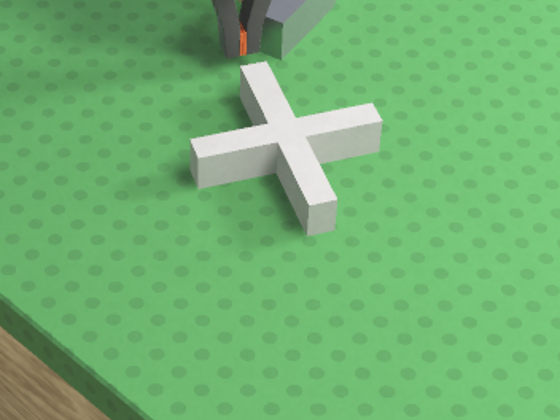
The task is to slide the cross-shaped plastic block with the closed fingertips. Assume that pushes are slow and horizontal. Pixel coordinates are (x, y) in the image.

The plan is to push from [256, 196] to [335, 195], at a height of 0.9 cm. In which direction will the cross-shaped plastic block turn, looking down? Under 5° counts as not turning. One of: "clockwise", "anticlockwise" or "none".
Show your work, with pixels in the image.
In the image, it goes mostly right.
The center of mass is at [286, 145]. Projected to the push's height, it's at [285, 149].
The push's line passes below the center of mass.
Pushing right, below the center of mass, turns it counterclockwise.
Answer: anticlockwise
